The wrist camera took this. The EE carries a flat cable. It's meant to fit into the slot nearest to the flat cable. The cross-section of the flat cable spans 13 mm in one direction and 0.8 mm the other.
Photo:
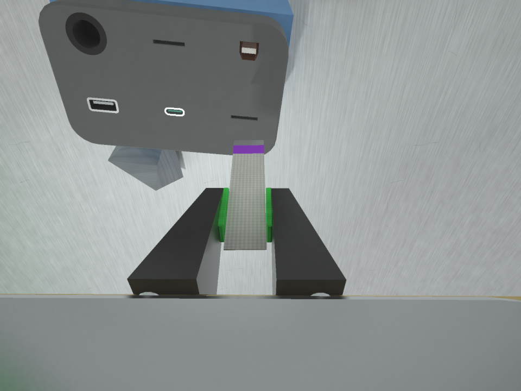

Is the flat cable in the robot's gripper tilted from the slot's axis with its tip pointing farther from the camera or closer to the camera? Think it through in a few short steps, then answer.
If it were straight, the flat cable would be seen about 30° from end-on
It's seen about 33° from end-on
Its tail end leans 33 - 30 = 3° farther from the camera, so its tip points closer to the camera
So: closer

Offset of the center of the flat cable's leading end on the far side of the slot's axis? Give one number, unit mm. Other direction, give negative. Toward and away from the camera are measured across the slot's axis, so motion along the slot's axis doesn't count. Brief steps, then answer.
Tip at (248, 140), slot at (244, 118)
Gap along the axis ≈ 27.0 mm
Pushed straight in, it lands at (250, 113)
Its miss has a component of 5.0 px closer to the camera
Scale that way ≈ 1.83 px/mm
Offset = 5.0 / 1.83 = 2.7 mm
So: -2.7

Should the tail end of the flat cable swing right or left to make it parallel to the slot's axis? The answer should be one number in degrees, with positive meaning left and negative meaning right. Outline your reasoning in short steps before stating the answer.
Tip at (248, 140)
50 mm back along its center line: (245, 225)
If it were straight, that would be at (244, 221)
The difference has a component of 2.1 px right
At about 3.12 px/mm, that's 2.1 / 3.12 = 0.7 mm
Its tail end leans asin(0.7 / 50) = 1° that way, so its tip points left
So: +1
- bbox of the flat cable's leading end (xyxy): [234, 140, 263, 141]
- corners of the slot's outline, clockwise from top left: (231, 115), (257, 117), (257, 120), (230, 118)
